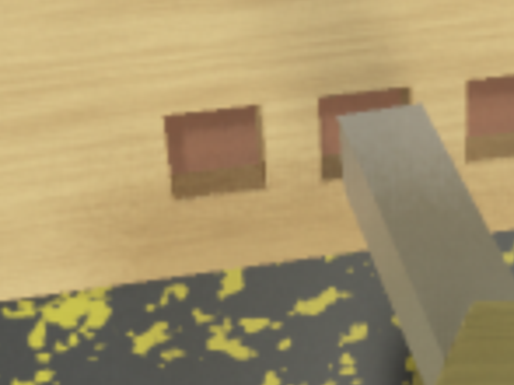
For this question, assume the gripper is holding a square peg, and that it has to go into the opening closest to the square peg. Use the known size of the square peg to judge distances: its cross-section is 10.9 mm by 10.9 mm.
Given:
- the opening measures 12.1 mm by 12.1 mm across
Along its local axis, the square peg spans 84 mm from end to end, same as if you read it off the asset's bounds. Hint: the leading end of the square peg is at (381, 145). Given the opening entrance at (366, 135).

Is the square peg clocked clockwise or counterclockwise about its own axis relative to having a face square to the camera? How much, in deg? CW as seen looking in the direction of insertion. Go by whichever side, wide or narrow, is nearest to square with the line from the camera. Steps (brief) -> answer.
Across its tip, its midline runs from (343, 151) to (419, 139)
Square to the camera, that would run from (346, 161) to (416, 129)
So it's rolled about 19° clockwise
Final answer: 19 degrees clockwise
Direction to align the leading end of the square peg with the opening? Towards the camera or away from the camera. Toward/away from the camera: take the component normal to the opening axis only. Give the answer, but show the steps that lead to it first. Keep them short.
Tip at (381, 145), opening at (366, 135)
Gap along the axis ≈ 2.5 mm
Pushed straight in, it lands at (377, 136)
Its miss has a component of 5.4 px away from the camera
Scale that way ≈ 6.71 px/mm
Offset = 5.4 / 6.71 = 0.8 mm
Final answer: Towards
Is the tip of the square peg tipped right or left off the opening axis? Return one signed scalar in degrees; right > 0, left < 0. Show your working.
Tip at (381, 145)
30 mm back along its center line: (439, 269)
If it were straight, that would be at (439, 269)
The difference has a component of 0.0 px left
At about 8.76 px/mm, that's 0.0 / 8.76 = 0.0 mm
Its rear end leans asin(0.0 / 30) = 0° that way
Final answer: 0
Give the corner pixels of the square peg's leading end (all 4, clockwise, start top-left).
(341, 116), (417, 105), (420, 172), (346, 184)
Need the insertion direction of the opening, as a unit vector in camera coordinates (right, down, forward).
[-0.28, -0.56, 0.78]
